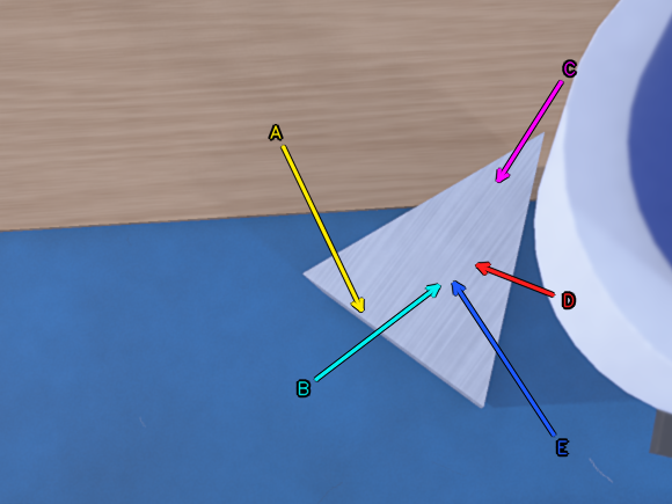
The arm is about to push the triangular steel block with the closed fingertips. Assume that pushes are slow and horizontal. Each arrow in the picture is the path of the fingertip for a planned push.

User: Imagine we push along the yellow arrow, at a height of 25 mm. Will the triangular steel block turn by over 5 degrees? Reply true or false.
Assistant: true
